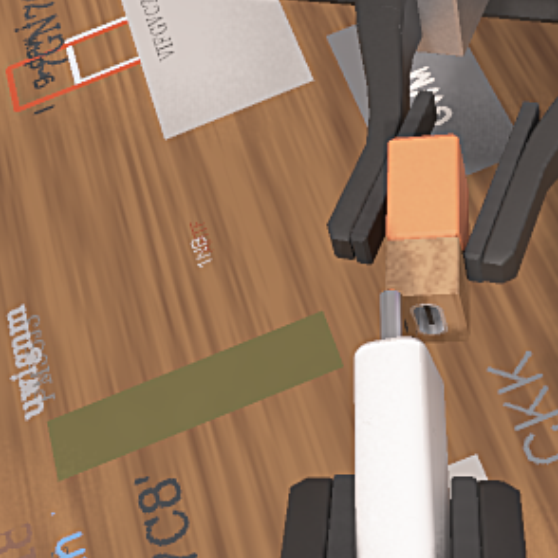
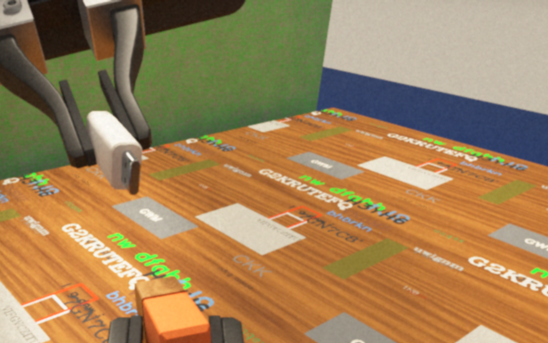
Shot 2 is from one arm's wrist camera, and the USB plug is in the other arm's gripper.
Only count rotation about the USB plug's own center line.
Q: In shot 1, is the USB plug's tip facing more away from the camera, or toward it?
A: away
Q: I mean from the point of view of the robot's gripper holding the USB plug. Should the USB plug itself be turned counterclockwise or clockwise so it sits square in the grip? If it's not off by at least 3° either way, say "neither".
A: clockwise
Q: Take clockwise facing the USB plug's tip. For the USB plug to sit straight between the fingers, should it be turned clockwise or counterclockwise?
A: counterclockwise
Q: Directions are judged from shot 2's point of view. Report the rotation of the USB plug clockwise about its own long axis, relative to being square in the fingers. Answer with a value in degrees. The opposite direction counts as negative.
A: 16
